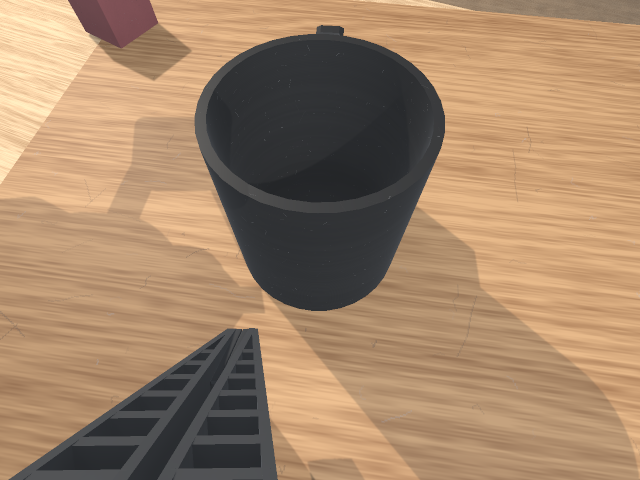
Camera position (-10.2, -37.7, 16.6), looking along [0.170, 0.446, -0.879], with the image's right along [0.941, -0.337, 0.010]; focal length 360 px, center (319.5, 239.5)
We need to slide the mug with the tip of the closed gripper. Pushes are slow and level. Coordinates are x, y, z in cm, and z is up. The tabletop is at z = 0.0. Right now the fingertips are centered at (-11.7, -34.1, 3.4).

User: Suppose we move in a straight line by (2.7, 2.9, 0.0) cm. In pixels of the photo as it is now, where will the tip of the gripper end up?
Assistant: (289, 251)

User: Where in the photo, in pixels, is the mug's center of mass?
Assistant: (320, 187)

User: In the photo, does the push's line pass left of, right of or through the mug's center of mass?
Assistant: Through it

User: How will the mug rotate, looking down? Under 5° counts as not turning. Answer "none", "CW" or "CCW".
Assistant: none

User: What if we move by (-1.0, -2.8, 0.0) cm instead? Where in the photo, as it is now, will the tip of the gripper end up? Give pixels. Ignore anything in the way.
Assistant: (233, 437)
